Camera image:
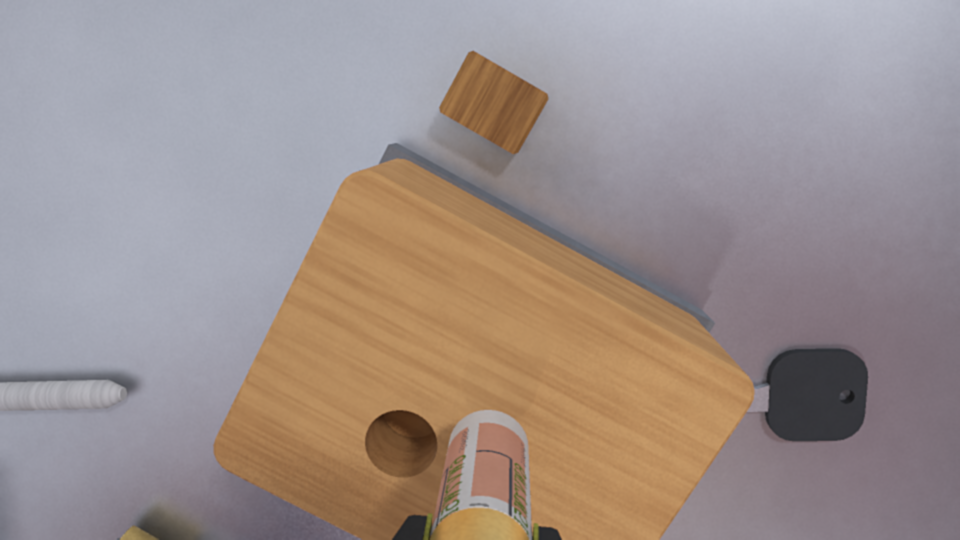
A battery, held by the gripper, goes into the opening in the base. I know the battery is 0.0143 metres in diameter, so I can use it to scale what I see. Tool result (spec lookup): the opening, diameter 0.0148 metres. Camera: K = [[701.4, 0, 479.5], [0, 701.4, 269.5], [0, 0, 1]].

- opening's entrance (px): (401, 444)
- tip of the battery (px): (488, 446)
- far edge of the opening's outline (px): (394, 476)
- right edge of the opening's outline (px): (436, 452)
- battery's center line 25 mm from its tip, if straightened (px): (482, 523)
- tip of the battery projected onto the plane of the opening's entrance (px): (491, 416)
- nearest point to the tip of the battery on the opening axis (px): (389, 475)
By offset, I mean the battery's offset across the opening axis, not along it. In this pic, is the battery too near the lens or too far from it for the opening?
Too near
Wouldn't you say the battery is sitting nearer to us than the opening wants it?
Yes
